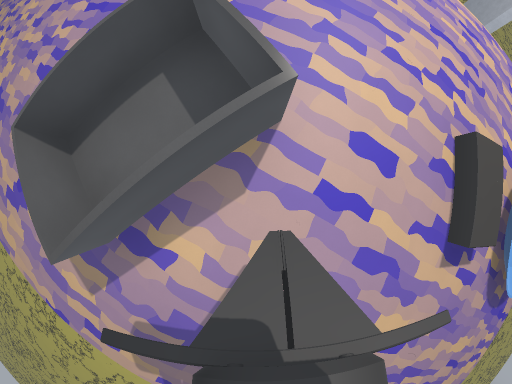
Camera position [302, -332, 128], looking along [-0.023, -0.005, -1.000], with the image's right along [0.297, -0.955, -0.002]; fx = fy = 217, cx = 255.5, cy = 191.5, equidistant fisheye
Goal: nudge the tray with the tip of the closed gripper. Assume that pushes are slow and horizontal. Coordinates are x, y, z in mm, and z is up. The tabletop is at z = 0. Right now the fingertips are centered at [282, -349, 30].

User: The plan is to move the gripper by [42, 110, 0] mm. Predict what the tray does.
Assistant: It slides along with almost no turn.

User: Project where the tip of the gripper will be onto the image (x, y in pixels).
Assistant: [111, 101]

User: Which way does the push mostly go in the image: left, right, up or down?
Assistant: left

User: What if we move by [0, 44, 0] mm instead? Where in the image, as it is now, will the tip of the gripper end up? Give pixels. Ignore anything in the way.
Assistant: [188, 210]

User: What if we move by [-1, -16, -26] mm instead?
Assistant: [299, 237]
